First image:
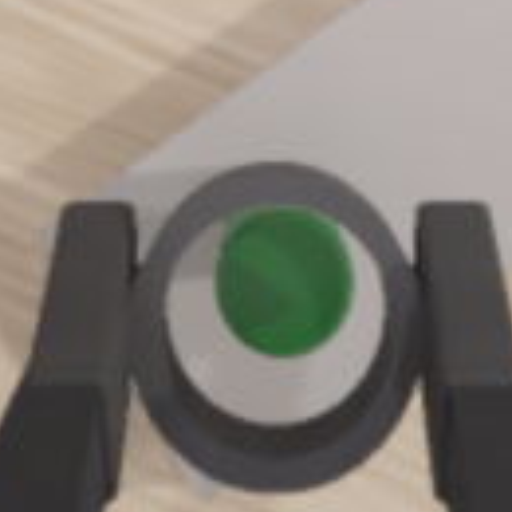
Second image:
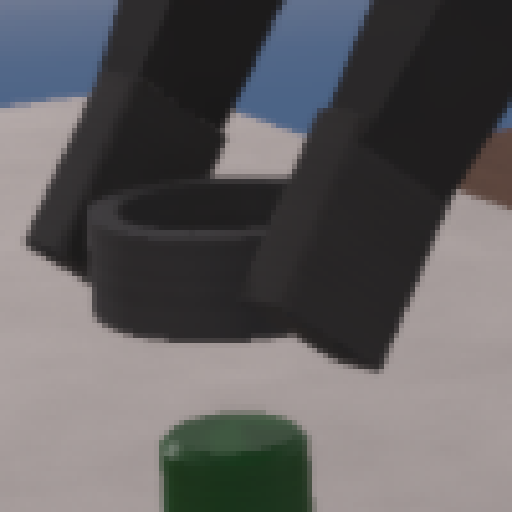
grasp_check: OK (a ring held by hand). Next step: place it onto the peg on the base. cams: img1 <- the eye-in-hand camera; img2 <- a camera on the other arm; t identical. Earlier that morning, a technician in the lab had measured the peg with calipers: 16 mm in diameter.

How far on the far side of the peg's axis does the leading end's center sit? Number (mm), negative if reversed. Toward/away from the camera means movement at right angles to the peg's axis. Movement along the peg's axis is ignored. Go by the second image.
-1.2
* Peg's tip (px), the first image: [284, 284]
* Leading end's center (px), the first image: [275, 304]
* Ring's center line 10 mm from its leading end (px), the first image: [275, 327]
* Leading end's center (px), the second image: [227, 306]
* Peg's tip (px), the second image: [233, 431]
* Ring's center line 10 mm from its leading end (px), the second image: [221, 212]
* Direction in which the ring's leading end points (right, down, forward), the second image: [0.07, 1.00, 0.07]
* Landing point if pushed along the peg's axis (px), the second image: [236, 435]
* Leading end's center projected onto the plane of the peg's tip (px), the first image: [274, 279]
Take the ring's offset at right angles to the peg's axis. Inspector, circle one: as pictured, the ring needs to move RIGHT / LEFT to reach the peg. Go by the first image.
Right
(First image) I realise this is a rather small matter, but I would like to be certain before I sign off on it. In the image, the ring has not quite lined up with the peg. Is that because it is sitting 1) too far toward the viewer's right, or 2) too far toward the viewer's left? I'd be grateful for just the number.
2
